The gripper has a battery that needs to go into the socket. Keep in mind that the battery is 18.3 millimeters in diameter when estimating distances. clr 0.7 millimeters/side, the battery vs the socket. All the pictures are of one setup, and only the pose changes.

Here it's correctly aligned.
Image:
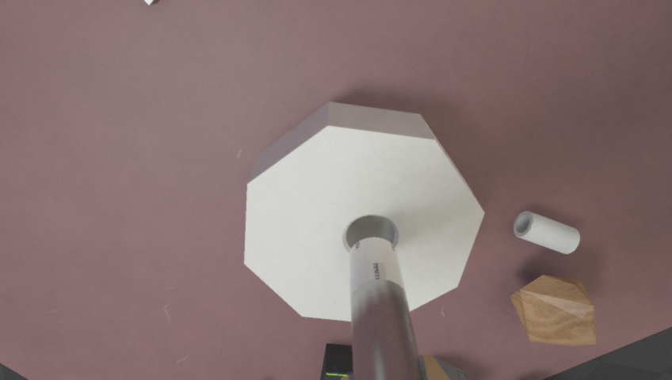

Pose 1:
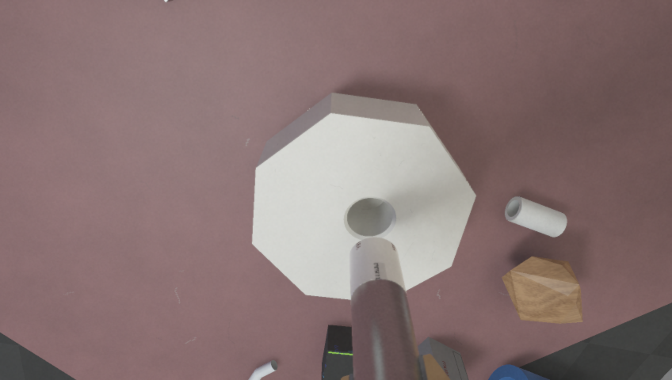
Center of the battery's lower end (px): (373, 256)

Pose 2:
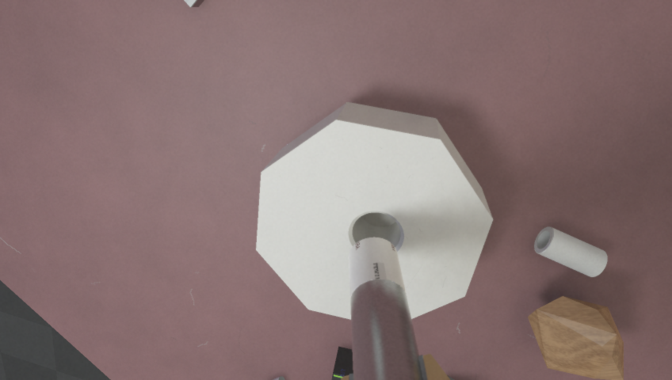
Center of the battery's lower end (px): (372, 256)

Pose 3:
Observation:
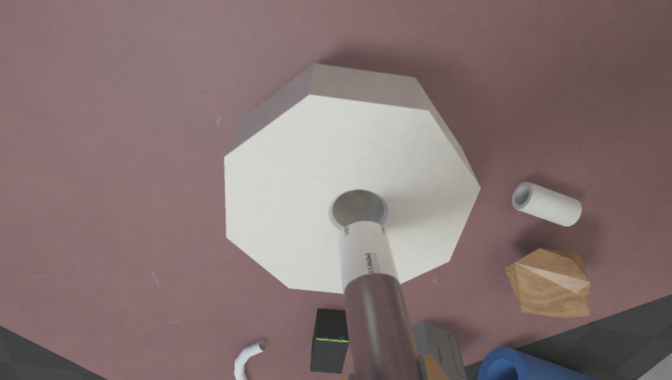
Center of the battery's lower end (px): (362, 238)

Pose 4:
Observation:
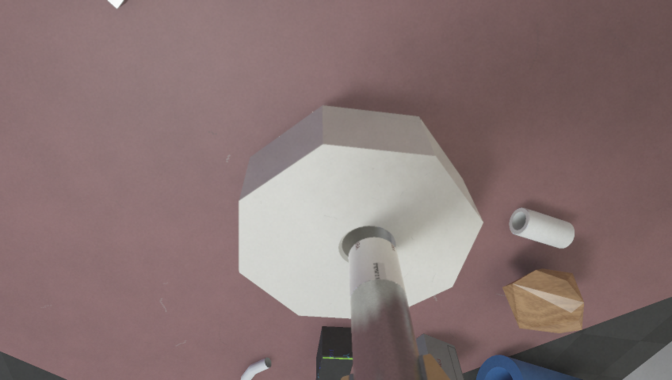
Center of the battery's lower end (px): (372, 256)

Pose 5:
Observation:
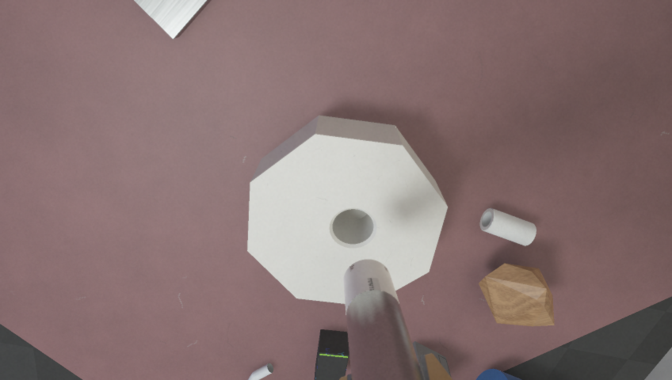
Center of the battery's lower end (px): (366, 280)

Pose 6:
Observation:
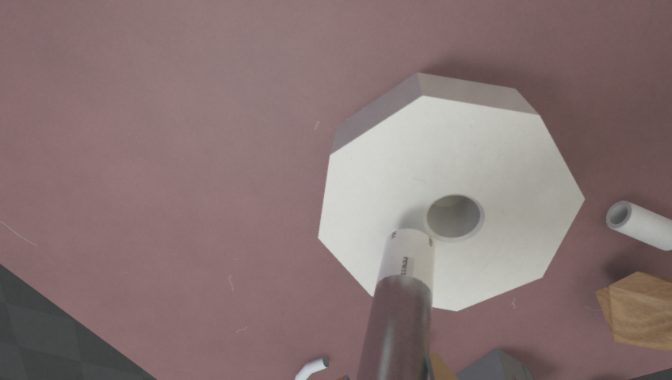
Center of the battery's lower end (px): (409, 247)

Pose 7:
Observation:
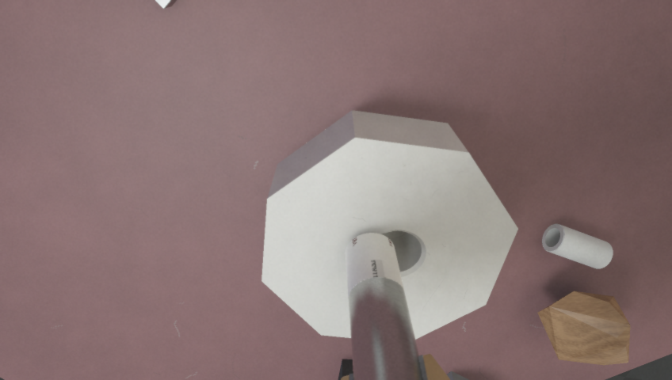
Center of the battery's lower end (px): (369, 251)
